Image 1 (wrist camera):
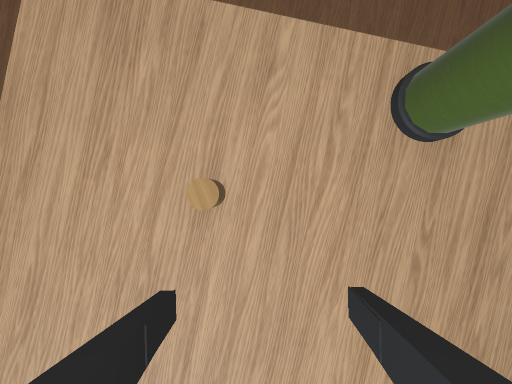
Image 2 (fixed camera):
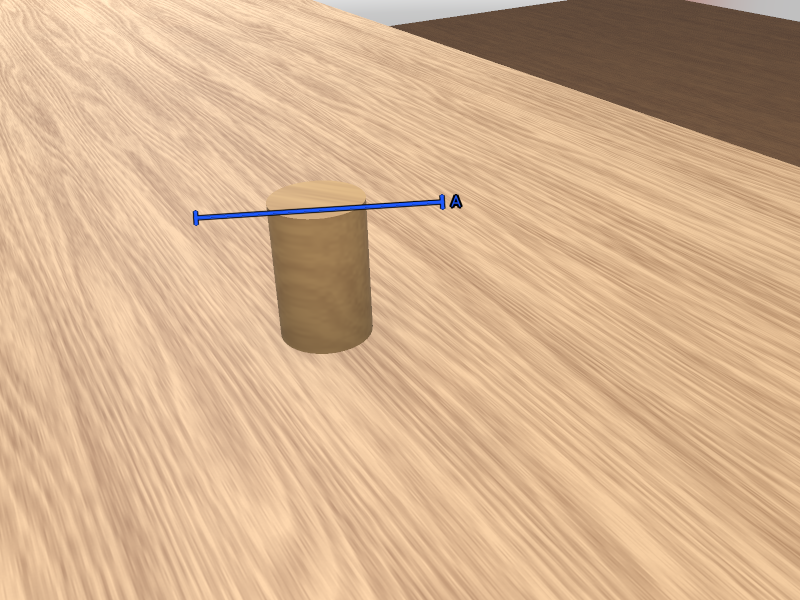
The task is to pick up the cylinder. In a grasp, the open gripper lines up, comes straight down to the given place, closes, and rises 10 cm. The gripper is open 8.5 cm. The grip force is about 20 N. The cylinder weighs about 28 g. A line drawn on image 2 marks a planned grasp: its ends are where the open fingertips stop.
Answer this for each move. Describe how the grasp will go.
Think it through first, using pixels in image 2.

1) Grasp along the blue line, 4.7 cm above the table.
Open fingertips: (195, 217) and (442, 201)
Way in: clear.
The fingers overlap it by 0.5 cm from their tips.
Width at the pads: 3.3 cm
Once gripped, the pads press on it head-on.
Weight: about 28 g
Center of mass: (321, 266), 0.2 cm horizontally from the middle of where it's gripped
The pads can hold that.
Answer: It's held firmly, and lifts cleanly.
